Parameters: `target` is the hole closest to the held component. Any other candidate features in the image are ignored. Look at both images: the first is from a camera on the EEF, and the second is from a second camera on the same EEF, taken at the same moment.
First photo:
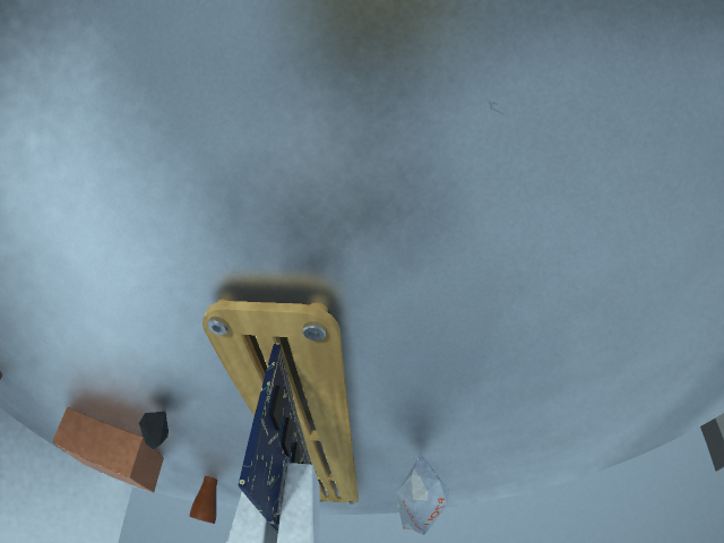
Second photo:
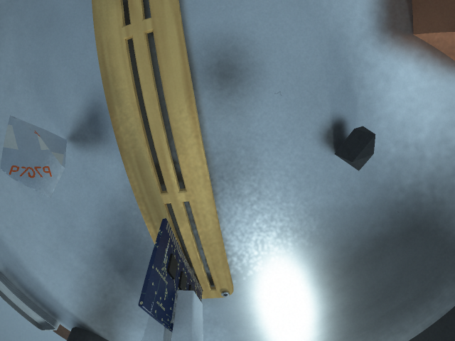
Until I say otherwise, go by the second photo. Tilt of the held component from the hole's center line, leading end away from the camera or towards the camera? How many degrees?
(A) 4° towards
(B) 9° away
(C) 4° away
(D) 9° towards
D
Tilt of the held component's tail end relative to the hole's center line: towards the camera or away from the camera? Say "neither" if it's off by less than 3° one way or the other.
away
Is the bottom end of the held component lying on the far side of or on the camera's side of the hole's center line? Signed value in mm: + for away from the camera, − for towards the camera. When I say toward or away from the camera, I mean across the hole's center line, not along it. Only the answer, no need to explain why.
-1.2
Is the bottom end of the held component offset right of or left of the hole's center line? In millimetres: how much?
right, 0.8 mm
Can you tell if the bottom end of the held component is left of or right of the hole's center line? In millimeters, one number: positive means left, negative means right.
-0.8
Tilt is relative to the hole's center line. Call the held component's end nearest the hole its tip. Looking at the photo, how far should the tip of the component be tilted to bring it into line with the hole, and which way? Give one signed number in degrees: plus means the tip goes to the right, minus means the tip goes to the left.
2°
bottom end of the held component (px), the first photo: [295, 414]
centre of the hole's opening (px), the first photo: [301, 400]
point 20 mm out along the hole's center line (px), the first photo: [292, 458]
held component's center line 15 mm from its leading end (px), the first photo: [289, 455]
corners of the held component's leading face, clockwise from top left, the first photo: [274, 346], [280, 346], [310, 457], [306, 457]
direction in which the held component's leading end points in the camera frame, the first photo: [0.01, -0.54, 0.84]
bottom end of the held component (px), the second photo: [186, 261]
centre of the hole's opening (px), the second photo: [185, 255]
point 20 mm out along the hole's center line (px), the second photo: [179, 285]
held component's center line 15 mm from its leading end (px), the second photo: [182, 287]
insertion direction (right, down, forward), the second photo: [-0.01, -0.40, 0.91]
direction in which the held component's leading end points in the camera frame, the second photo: [0.01, -0.54, 0.84]
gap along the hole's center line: 5.1 mm
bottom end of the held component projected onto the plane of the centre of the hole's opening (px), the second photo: [187, 254]
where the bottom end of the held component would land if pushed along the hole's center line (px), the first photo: [297, 400]
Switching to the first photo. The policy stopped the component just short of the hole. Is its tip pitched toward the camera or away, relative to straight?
Its tip is pitched away from the camera.
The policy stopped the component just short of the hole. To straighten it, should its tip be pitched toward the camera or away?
Its tip should be pitched toward the camera.
